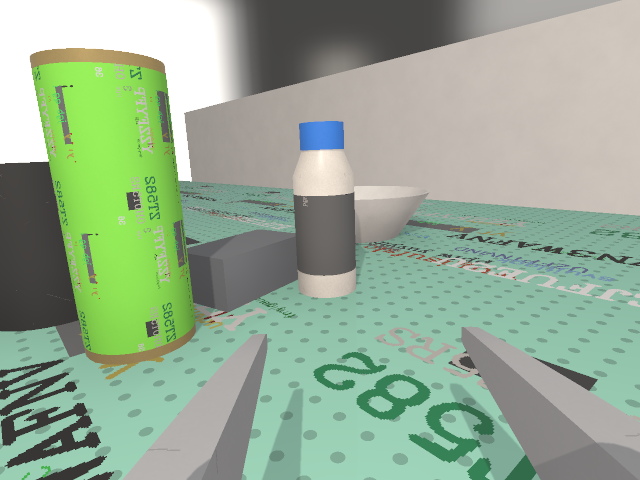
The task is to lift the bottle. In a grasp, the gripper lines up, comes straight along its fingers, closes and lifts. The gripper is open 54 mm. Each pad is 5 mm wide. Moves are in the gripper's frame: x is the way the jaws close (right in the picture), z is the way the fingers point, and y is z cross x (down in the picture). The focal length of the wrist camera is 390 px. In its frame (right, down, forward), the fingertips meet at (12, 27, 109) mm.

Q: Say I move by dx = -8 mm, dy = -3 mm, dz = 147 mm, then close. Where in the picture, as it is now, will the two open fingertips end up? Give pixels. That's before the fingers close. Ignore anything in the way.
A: (285, 228) and (369, 225)

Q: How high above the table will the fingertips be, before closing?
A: 44 mm

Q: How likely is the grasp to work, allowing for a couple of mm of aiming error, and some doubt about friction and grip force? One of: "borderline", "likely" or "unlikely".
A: borderline

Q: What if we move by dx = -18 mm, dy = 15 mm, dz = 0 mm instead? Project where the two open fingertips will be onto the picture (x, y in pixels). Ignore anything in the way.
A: (208, 390) and (396, 384)

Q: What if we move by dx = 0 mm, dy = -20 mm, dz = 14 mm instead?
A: (268, 256) and (447, 249)

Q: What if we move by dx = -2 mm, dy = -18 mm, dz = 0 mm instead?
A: (254, 280) and (455, 272)

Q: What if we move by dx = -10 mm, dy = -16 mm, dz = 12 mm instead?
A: (236, 271) and (416, 265)

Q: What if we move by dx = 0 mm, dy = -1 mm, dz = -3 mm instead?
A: (265, 343) and (466, 336)

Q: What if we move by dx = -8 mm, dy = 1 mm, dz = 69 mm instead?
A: (270, 271) and (390, 267)
